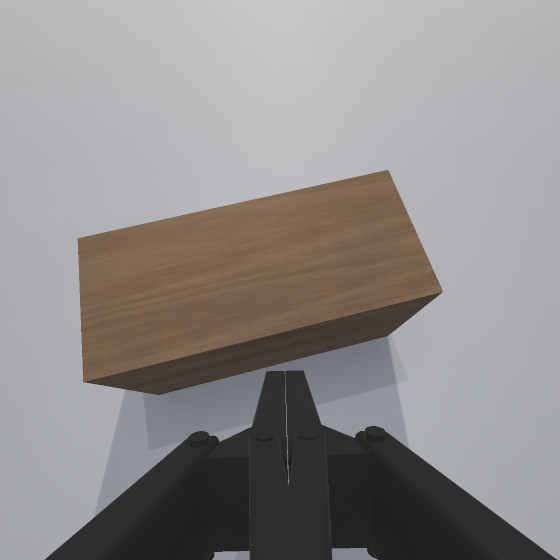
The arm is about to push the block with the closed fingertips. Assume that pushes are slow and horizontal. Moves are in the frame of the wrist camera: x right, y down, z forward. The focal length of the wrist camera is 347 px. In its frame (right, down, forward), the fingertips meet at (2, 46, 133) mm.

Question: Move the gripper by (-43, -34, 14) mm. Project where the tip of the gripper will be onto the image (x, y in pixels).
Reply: (183, 306)

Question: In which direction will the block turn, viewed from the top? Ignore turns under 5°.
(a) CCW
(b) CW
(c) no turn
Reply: b

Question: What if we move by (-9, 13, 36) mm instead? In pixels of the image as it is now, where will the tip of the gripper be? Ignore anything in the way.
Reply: (265, 401)

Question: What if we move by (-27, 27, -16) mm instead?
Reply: (208, 495)

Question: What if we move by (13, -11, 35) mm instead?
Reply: (311, 350)

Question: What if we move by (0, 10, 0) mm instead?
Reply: (285, 425)
